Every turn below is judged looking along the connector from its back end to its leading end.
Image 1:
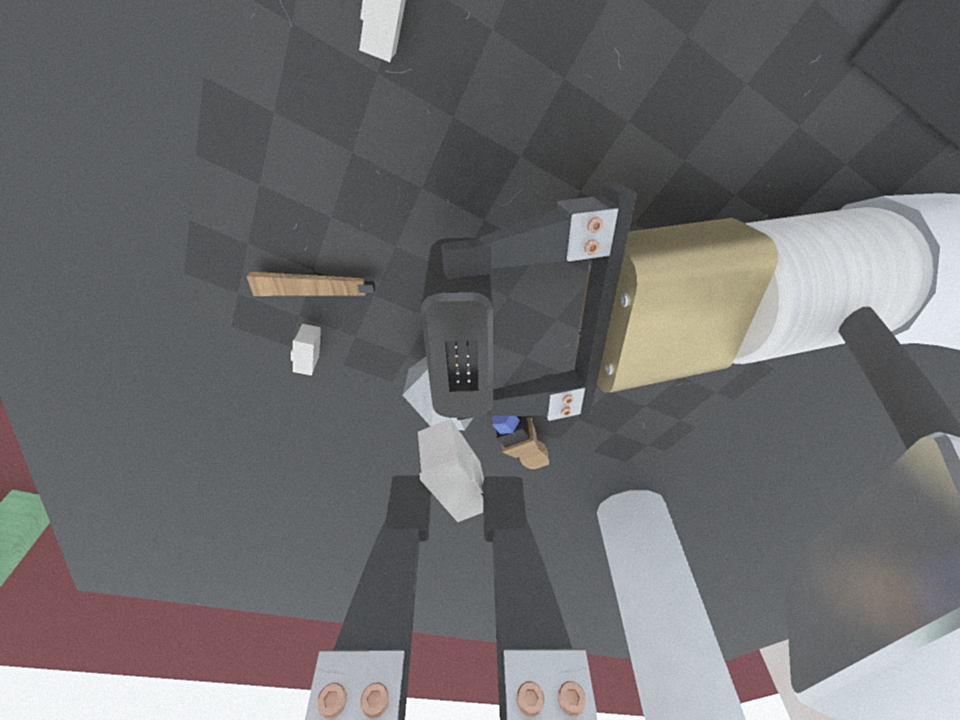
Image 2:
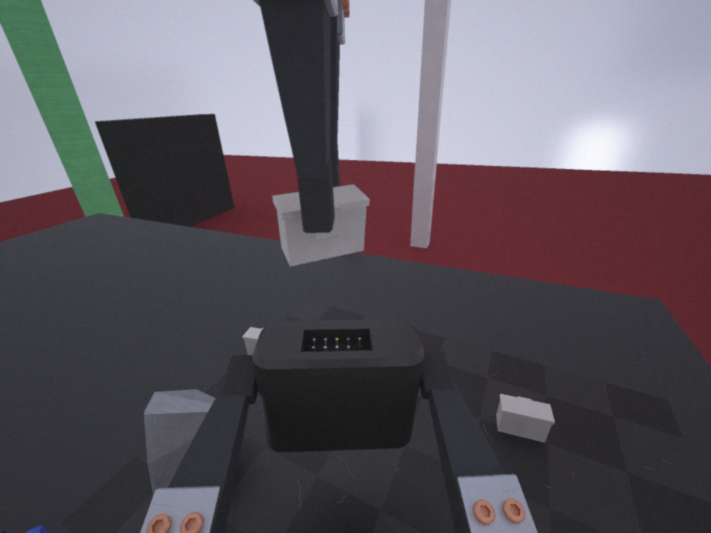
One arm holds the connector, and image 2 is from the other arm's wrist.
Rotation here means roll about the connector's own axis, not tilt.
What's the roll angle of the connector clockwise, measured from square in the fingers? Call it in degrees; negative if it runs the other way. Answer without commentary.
-25
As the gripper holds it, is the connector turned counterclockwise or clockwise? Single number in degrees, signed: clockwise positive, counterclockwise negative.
-25
